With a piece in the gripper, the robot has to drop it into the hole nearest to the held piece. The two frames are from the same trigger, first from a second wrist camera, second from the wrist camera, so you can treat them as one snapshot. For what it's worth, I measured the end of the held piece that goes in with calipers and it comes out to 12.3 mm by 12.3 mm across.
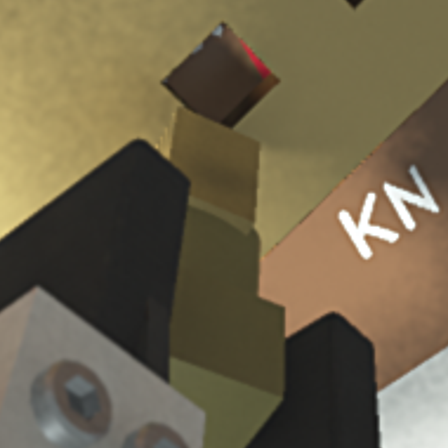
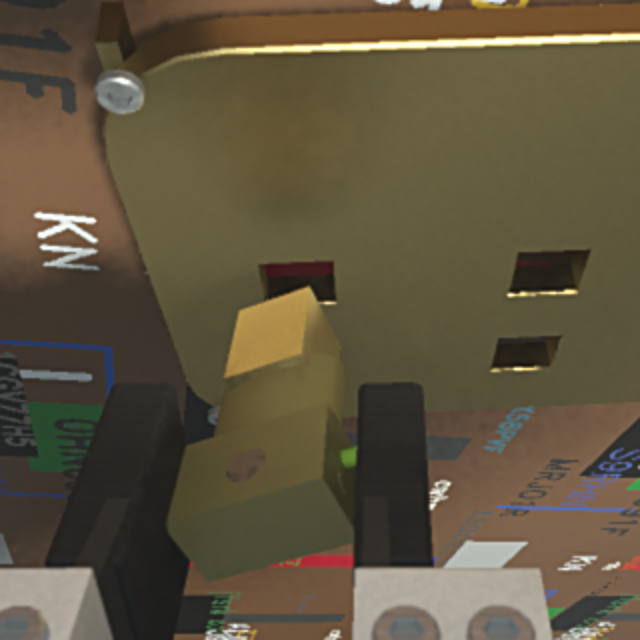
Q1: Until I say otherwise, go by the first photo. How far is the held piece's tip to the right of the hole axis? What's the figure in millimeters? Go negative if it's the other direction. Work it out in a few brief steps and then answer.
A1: Tip at [200, 154], hole at [222, 82]
Gap along the axis ≈ 14.5 mm
Pushed straight in, it lands at [185, 126]
Its miss has a component of 38.7 px to the left
Scale that way ≈ 6.59 px/mm
Offset = 38.7 / 6.59 = 5.9 mm
Final answer: -5.9

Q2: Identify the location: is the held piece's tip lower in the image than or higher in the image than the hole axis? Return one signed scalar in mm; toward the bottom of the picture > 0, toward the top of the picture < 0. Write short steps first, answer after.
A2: Tip at [200, 154], hole at [222, 82]
Gap along the axis ≈ 14.5 mm
Pushed straight in, it lands at [185, 126]
Its miss has a component of 42.0 px toward the bottom of the picture
Scale that way ≈ 6.44 px/mm
Offset = 42.0 / 6.44 = 6.5 mm
Final answer: 6.5

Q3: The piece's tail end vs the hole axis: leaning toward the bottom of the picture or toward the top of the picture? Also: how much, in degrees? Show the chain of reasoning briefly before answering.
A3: Tip at [200, 154]
30 mm back along its center line: [179, 304]
If it were straight, that would be at [244, 233]
The difference has a component of 72.9 px toward the bottom of the picture
At about 8.05 px/mm, that's 72.9 / 8.05 = 9.1 mm
Its tail end leans asin(9.1 / 30) = 18° that way, so its tip points toward the top of the picture
Final answer: 18° down

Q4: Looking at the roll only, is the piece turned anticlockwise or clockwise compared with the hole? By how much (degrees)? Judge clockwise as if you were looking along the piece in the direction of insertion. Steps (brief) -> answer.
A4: Across its tip, its midline runs from [161, 138] to [238, 171]
Matched to the hole, that would run from [171, 127] to [229, 180]
So it's rolled about 22° anticlockwise
Final answer: 22° anticlockwise

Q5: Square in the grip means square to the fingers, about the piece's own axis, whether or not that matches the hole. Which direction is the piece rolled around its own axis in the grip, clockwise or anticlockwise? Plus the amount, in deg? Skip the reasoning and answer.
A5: 22° anticlockwise
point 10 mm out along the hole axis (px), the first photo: [235, 98]
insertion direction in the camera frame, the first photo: [-0.25, -0.32, 0.91]
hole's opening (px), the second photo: [298, 284]
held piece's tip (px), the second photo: [291, 326]
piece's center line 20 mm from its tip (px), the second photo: [279, 405]
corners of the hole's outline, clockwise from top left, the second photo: [259, 264], [333, 261], [335, 302], [266, 306]
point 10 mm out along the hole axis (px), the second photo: [299, 331]
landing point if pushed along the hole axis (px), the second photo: [290, 255]

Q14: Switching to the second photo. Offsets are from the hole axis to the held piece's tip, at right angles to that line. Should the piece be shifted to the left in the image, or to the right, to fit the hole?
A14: It should be shifted to the right.

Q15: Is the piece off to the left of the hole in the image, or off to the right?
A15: It's off to the left.
